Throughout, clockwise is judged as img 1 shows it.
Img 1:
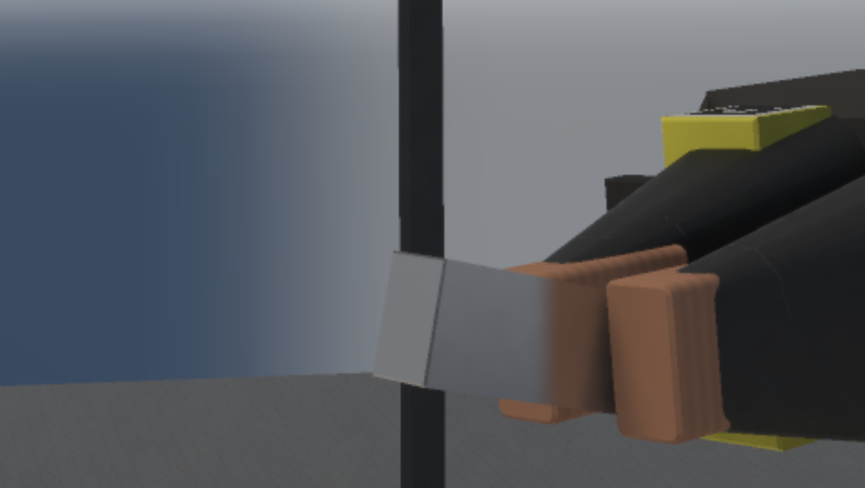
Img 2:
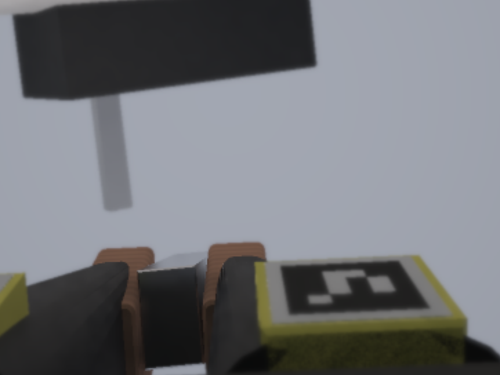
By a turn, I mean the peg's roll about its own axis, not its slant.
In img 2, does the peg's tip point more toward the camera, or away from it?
Away

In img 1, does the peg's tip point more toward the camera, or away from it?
Toward
